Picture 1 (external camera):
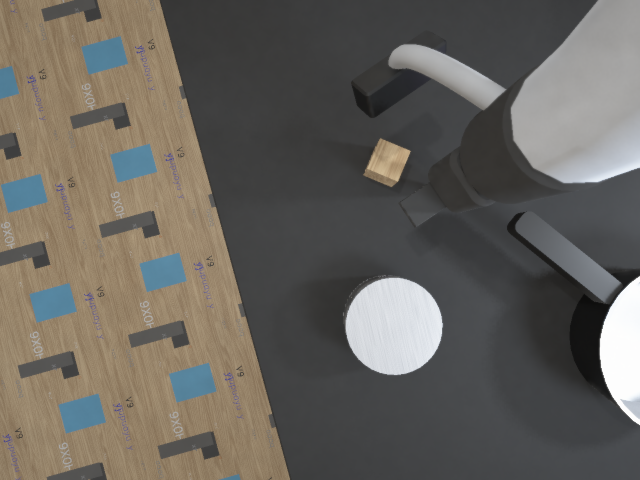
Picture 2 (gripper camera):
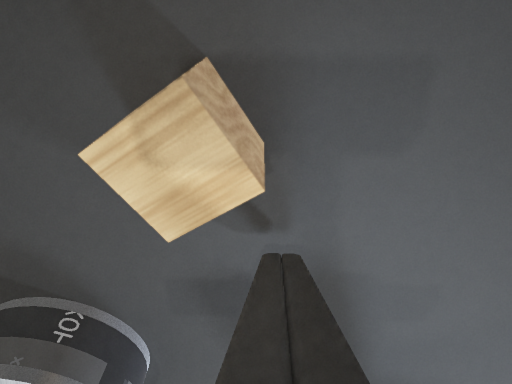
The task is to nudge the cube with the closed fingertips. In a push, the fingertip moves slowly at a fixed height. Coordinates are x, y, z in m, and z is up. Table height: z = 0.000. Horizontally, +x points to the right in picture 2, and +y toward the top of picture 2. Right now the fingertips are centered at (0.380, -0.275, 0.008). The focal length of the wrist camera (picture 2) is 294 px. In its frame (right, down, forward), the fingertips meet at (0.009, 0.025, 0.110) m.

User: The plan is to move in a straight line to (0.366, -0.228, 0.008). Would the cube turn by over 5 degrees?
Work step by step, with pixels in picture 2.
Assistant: The push goes from (281, 258) to (241, 140).
In picture 2, it goes mostly up.
The center of mass is at (188, 147). Projected to the push's height, it's at (193, 137).
The push's line passes right of the center of mass.
Pushing up, right of the center of mass, turns it counterclockwise.
Answer: Yes
